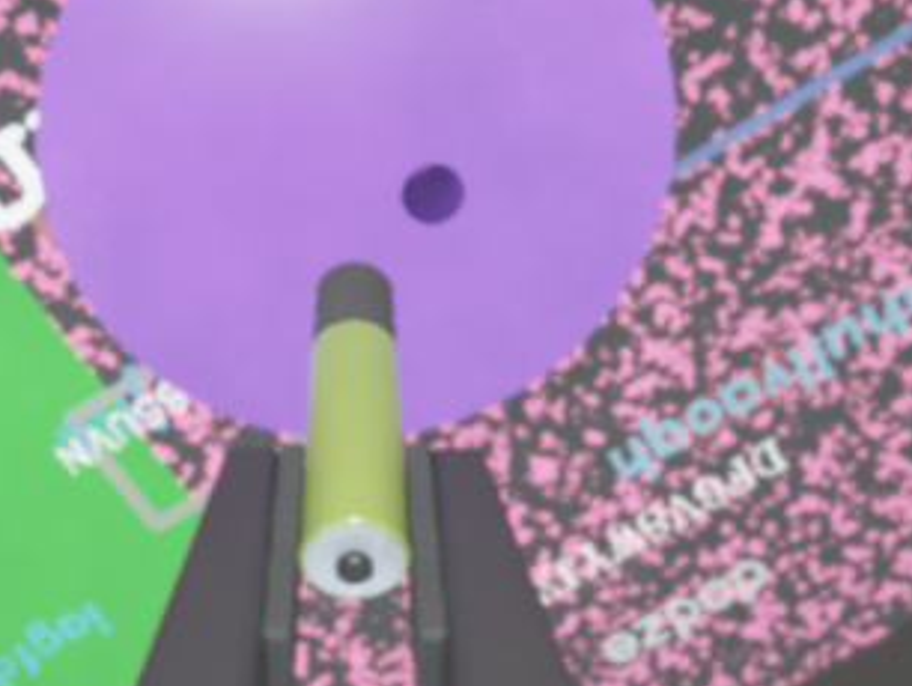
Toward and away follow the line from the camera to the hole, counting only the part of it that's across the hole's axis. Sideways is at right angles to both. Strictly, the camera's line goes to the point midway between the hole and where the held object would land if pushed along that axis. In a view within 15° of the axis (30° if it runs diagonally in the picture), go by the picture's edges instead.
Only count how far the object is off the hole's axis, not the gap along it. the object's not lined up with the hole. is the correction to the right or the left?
to the right
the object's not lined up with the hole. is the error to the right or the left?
to the left
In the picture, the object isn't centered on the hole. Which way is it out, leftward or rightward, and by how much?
Leftward, 16.3 mm
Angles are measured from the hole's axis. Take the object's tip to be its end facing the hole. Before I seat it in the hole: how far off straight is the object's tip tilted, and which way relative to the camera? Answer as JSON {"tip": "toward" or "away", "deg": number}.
{"tip": "toward", "deg": 9}
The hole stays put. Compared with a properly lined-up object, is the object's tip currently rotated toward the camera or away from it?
The tip is rotated 9° toward the camera.
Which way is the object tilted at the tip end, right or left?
Right
